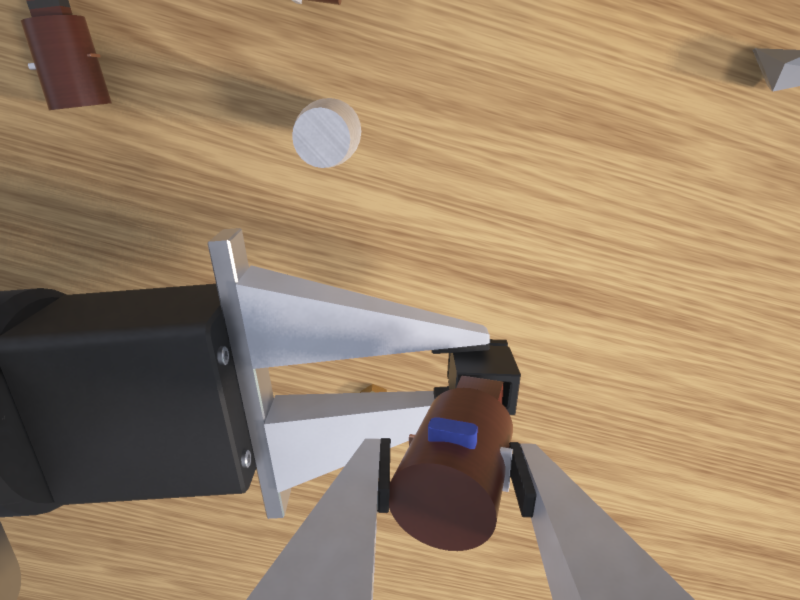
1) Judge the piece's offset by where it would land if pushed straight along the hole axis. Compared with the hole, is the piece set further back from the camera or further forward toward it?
Further forward

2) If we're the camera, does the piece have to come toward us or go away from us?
away from us

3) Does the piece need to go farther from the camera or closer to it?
Farther from the camera, by 6 mm.

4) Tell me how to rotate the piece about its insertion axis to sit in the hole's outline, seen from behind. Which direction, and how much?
Clockwise, 3 degrees

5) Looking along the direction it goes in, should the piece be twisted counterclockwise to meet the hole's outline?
No.

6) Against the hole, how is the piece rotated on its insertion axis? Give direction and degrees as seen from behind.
Anticlockwise 3°

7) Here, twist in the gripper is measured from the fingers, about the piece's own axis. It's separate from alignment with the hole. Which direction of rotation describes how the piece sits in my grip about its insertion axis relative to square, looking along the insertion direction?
Counterclockwise

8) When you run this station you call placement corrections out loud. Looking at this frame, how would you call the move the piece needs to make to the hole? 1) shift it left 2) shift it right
2

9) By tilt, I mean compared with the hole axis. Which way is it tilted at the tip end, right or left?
right

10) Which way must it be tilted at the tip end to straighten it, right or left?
left
